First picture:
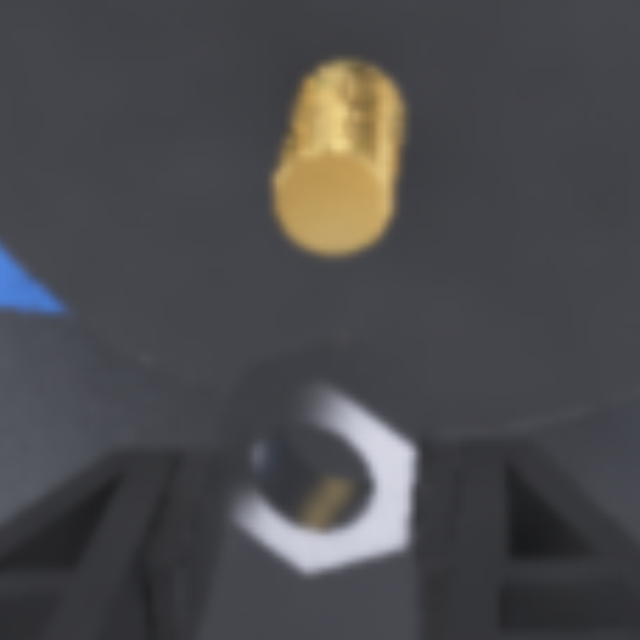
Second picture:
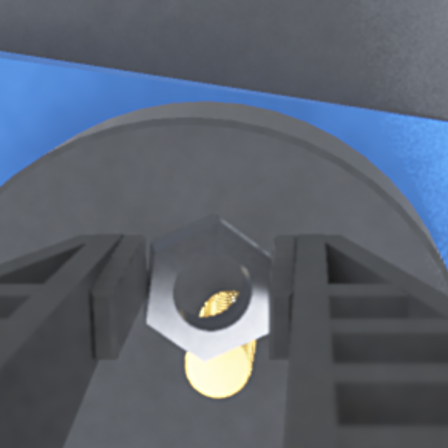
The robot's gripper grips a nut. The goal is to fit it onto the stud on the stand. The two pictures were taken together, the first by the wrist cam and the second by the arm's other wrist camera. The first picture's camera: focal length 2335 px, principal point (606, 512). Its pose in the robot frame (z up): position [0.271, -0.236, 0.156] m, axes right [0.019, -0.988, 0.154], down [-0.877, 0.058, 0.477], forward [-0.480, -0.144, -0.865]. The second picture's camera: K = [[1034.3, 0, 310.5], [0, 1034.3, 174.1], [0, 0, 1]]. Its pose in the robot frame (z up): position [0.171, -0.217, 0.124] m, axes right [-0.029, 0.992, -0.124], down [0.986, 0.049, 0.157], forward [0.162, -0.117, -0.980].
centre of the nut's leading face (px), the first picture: (343, 427)
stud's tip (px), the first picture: (331, 202)
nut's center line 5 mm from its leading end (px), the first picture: (321, 464)
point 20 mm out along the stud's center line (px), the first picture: (306, 319)
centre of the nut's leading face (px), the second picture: (205, 278)
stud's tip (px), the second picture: (217, 367)
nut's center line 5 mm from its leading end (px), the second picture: (210, 289)
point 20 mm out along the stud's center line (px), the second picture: (200, 439)
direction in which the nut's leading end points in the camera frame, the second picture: [-0.22, -0.11, 0.97]
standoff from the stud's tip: 7.7 mm
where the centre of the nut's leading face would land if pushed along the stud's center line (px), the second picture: (211, 260)
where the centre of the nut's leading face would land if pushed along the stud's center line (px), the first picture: (351, 380)

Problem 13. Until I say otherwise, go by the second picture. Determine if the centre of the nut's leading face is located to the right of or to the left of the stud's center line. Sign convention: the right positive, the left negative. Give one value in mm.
-4.3

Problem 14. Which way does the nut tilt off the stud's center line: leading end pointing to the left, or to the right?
left

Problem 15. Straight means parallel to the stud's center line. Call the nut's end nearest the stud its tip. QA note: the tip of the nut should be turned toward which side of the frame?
Right

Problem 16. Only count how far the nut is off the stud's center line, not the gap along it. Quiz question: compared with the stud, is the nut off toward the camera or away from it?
Toward it

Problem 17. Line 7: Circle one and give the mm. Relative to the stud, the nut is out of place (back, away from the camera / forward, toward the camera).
Forward, toward the camera, 12.5 mm

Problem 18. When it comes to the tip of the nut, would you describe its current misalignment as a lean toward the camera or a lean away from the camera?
Away

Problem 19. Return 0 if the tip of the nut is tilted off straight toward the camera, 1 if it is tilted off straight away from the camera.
1

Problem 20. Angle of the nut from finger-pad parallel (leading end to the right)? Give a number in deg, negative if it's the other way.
-13
